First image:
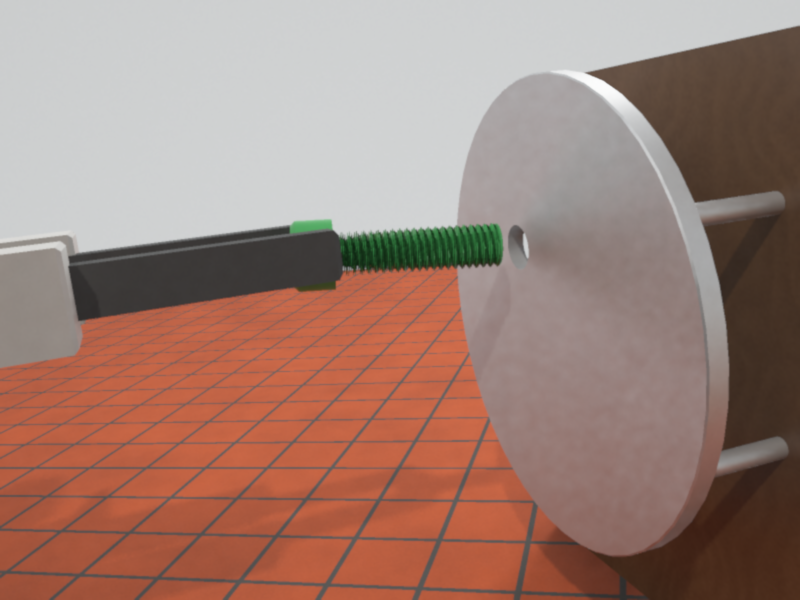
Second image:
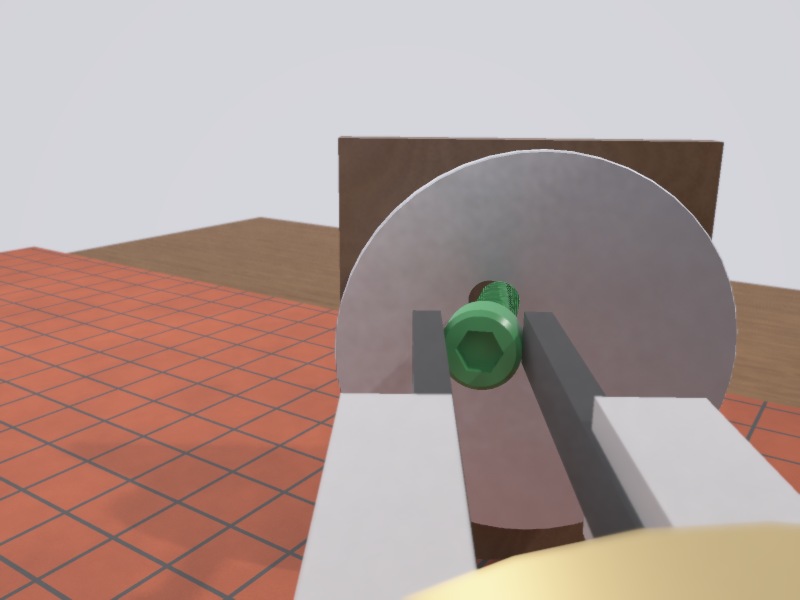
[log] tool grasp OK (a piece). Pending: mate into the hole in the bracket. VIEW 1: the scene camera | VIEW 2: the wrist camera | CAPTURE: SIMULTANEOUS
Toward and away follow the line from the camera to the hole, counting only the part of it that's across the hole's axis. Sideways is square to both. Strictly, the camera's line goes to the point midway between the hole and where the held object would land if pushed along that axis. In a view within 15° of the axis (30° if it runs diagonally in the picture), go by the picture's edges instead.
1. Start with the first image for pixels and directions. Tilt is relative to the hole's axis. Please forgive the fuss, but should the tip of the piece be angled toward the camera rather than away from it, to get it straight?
No
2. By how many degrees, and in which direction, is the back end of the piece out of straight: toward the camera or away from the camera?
11°, away from the camera
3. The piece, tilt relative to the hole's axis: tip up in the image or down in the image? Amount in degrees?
5° down
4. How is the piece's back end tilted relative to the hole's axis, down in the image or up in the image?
up
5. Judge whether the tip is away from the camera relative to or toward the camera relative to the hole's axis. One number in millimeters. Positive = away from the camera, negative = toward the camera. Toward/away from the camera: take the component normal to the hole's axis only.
-3
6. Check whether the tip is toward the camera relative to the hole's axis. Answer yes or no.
yes
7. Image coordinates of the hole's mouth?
(517, 247)
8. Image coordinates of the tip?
(498, 244)
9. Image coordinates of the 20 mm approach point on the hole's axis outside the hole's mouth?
(450, 257)
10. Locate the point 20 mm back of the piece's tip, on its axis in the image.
(424, 249)
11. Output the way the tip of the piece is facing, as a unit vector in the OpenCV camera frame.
[0.99, -0.07, 0.12]
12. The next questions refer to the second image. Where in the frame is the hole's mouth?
(488, 300)
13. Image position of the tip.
(499, 300)
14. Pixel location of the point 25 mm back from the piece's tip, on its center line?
(491, 320)
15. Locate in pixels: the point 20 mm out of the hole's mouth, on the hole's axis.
(496, 320)
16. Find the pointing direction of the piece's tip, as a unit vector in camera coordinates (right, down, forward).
[0.21, -0.21, 0.96]
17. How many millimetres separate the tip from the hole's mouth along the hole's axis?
7 mm
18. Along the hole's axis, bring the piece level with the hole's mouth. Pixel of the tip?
(496, 294)
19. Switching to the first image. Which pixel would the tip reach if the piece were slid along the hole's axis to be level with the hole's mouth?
(521, 241)
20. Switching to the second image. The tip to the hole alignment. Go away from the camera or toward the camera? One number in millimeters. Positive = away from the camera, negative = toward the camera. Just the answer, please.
1
